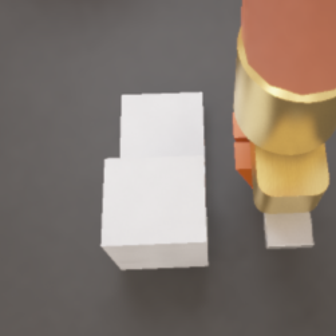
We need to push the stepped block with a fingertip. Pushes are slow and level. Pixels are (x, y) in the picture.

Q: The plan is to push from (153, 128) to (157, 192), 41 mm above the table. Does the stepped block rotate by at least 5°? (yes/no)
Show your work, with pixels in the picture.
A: In the picture, it goes mostly down.
The center of mass is at (160, 194). Projected to the push's height, it's at (157, 184).
The push's line passes through the center of mass.
Pushing down, through the center of mass, slides it with almost no turn.
Answer: no
